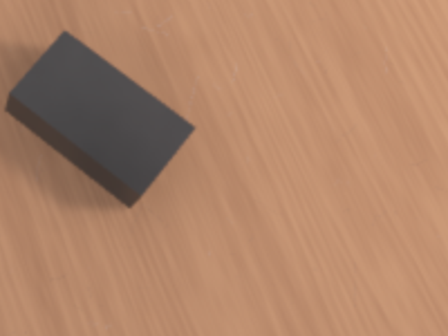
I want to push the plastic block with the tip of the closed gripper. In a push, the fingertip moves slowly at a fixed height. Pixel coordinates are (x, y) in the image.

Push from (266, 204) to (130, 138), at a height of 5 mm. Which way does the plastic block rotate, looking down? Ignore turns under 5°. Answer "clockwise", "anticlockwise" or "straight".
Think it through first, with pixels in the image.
In the image, it goes mostly left.
The center of mass is at (97, 118). Projected to the push's height, it's at (94, 122).
The push's line passes through the center of mass.
Pushing left, through the center of mass, slides it with almost no turn.
Answer: straight
